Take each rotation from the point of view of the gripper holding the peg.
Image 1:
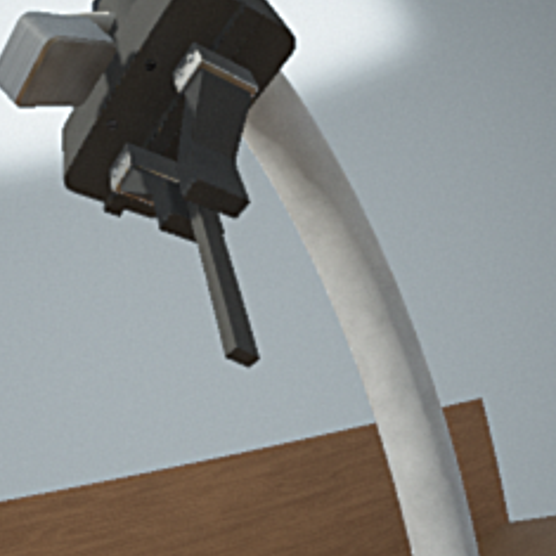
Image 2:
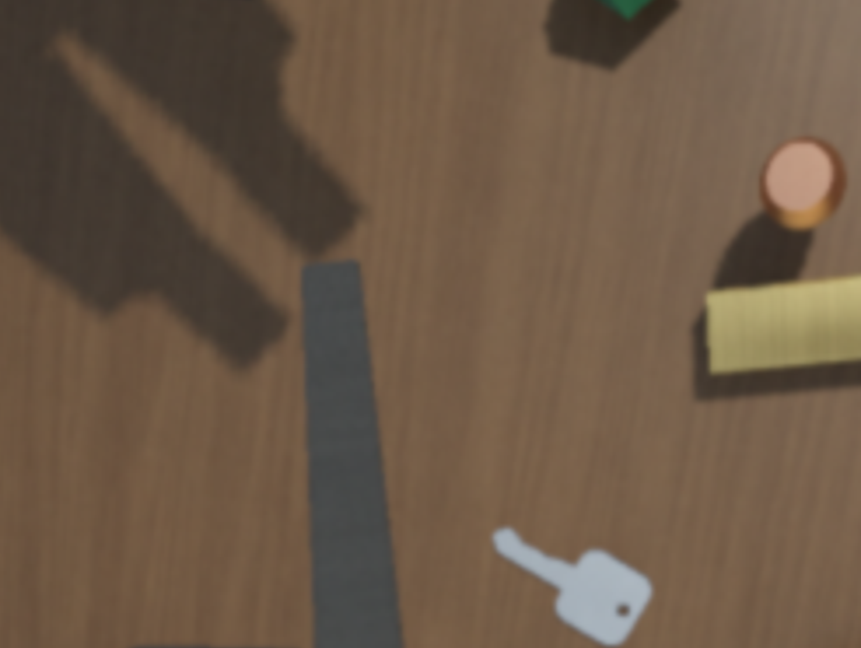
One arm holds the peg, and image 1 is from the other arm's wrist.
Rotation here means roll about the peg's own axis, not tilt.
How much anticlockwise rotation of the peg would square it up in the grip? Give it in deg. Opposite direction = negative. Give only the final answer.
-6
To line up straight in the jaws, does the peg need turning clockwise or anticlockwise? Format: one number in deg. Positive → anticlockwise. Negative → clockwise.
-6
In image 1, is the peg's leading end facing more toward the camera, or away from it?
Toward
